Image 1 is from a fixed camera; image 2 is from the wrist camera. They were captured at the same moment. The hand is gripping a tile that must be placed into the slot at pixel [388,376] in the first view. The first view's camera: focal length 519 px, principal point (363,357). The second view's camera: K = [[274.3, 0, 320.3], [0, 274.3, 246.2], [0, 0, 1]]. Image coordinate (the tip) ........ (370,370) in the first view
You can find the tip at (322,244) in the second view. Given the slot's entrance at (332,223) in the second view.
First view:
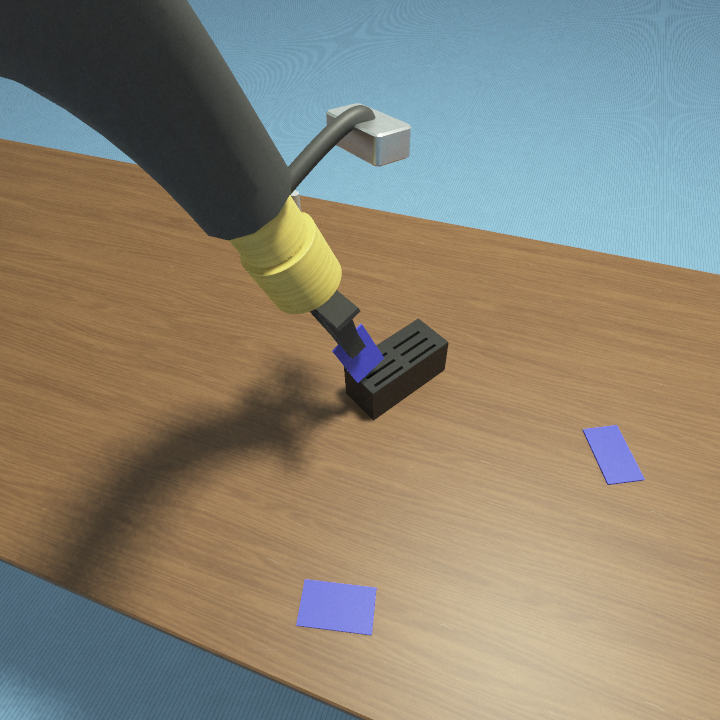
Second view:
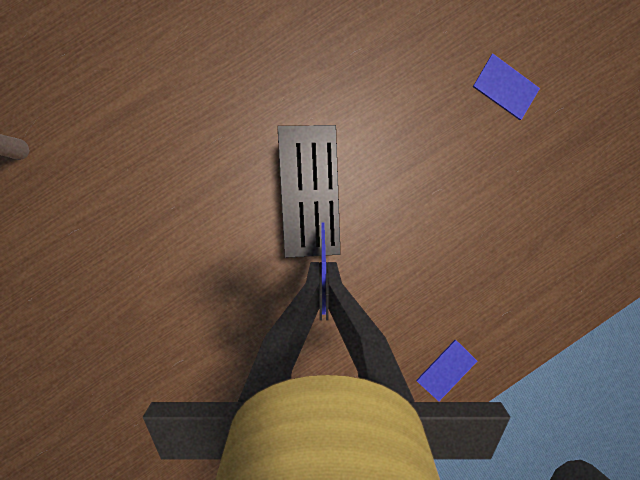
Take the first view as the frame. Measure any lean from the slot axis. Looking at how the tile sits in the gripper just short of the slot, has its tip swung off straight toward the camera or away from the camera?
Its tip has swung 9° away from the camera.
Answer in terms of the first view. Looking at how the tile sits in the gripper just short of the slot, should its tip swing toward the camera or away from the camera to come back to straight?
Its tip should swing 9° toward the camera.
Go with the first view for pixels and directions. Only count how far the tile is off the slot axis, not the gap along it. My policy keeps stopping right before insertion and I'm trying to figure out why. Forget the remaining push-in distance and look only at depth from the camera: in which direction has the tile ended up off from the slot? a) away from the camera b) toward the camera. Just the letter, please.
b
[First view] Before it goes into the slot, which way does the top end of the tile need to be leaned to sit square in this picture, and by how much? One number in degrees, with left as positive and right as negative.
-19°
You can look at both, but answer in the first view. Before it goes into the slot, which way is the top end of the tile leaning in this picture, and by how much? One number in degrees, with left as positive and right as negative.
19°
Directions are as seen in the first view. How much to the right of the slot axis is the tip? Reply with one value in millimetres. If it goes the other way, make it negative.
-20
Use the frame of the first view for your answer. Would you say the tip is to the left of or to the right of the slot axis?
left
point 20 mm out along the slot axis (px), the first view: (389,364)
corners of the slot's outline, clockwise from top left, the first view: (373,384), (401,365), (403,367), (375,386)
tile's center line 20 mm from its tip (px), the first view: (364,361)
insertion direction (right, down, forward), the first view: [0.03, 0.64, 0.77]
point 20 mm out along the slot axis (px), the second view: (335,223)
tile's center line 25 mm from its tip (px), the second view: (323,258)
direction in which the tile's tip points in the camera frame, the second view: [0.00, -0.43, 0.90]
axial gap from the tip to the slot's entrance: 15 mm
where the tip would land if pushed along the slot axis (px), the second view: (321,243)
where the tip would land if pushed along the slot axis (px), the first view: (370,378)
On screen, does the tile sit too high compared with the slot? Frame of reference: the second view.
No
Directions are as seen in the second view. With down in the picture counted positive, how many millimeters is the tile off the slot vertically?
18 mm
